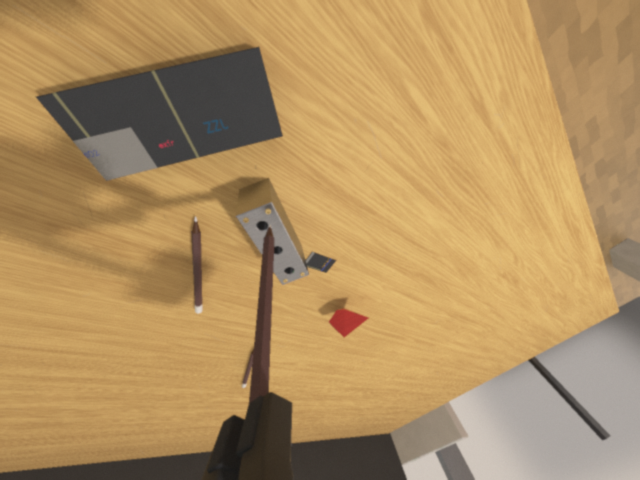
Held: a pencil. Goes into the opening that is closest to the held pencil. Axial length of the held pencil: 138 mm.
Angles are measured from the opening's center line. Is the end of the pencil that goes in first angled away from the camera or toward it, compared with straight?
toward
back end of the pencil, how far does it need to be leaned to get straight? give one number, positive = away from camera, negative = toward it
-6°
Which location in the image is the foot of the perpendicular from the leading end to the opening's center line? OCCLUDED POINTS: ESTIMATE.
(262, 232)
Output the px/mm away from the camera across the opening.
1.1
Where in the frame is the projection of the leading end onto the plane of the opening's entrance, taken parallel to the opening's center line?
(269, 219)
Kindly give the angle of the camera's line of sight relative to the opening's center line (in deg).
33
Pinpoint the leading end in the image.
(270, 224)
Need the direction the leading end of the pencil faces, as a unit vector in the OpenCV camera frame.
[-0.12, -0.67, 0.73]
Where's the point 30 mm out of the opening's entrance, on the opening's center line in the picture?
(263, 250)
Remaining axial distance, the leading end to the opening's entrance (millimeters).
8.2 mm
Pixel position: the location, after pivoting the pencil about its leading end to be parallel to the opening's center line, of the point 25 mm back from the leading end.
(271, 245)
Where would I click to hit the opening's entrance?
(262, 226)
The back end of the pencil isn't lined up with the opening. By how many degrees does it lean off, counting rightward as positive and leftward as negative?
-5°
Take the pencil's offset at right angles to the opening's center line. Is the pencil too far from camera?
No
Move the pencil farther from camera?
Yes
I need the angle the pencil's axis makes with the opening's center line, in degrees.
8
